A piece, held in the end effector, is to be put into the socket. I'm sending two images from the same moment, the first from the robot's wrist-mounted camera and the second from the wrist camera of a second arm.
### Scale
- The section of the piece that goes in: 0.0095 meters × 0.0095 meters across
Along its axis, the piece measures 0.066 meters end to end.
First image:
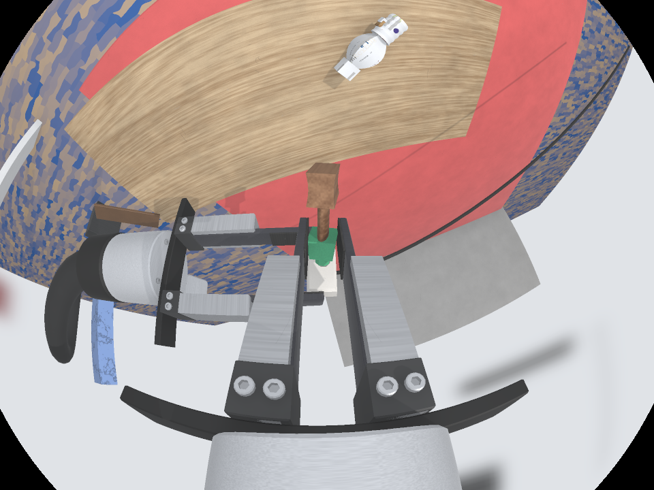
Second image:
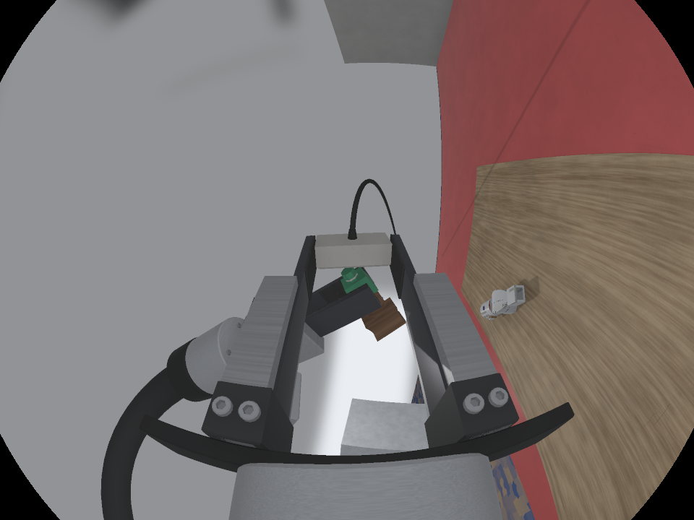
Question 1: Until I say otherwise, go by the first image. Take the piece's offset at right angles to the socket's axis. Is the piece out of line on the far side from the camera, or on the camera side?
On the camera side, 4.1 mm.

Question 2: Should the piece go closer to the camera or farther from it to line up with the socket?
Farther

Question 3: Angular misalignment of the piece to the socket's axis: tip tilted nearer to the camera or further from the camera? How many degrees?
30.6° nearer

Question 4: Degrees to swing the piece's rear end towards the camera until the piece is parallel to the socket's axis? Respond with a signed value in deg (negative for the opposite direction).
30.6

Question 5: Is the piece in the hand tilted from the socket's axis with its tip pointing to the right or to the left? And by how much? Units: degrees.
4.5° left

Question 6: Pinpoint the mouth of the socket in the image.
(323, 260)

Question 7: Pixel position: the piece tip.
(322, 262)

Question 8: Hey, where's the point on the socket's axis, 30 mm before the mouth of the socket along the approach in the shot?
(322, 241)

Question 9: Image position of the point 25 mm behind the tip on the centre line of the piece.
(323, 230)

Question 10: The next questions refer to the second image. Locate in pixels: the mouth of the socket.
(352, 260)

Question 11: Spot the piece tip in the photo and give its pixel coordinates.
(346, 270)

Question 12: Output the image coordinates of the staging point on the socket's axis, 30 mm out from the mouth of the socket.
(353, 297)

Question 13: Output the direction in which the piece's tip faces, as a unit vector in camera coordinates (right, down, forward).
[-0.53, -0.73, -0.43]

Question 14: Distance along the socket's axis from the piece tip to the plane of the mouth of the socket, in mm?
7.0 mm

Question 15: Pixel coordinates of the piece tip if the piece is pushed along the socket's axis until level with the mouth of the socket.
(346, 261)

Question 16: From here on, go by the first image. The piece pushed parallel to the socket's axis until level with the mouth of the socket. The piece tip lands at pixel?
(322, 265)

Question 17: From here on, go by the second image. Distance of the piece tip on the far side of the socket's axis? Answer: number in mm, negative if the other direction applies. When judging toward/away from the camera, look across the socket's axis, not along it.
-0.7

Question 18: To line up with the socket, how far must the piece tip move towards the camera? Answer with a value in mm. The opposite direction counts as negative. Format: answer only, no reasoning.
-0.7
